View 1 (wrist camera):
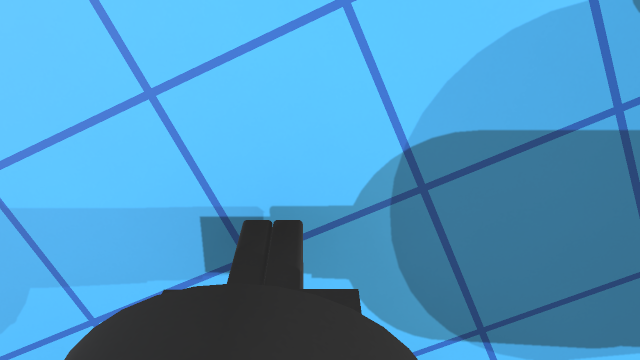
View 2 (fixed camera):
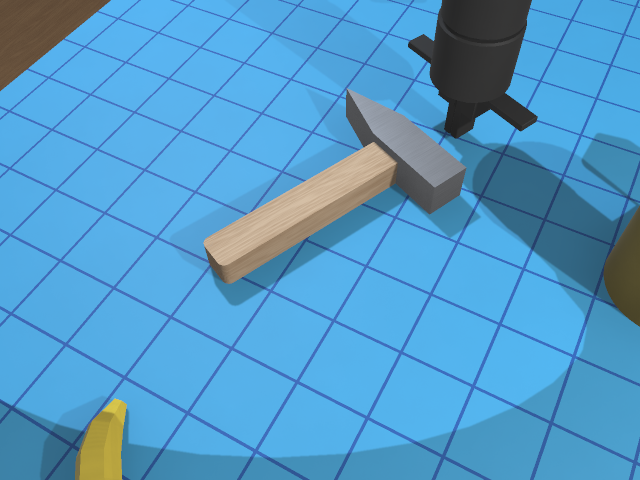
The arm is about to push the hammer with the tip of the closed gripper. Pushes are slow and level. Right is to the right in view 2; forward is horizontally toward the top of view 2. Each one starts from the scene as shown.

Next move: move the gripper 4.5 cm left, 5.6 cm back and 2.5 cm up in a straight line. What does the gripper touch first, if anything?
The hammer

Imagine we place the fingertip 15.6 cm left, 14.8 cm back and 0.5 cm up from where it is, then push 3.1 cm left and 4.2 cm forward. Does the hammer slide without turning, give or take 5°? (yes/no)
no

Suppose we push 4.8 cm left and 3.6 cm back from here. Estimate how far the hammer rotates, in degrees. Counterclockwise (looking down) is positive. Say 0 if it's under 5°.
0

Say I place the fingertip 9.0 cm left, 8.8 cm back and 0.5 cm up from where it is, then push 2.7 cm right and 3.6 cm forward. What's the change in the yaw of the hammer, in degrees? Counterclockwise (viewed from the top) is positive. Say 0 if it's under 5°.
-13

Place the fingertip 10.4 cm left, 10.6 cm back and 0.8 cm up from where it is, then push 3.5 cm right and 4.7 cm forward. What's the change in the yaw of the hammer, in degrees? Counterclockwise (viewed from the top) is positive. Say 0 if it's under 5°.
-11

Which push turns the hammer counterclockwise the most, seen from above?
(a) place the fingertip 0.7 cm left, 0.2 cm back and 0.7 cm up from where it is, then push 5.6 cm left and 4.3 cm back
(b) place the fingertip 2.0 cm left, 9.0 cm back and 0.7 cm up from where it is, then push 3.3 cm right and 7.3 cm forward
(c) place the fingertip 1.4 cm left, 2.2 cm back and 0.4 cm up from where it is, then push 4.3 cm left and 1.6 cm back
(b)

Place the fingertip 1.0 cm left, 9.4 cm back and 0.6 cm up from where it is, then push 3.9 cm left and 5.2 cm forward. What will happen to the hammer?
It slides along with almost no turn.

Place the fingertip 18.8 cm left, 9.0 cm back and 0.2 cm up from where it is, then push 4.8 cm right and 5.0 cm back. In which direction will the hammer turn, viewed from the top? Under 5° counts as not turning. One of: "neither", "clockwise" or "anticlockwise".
anticlockwise
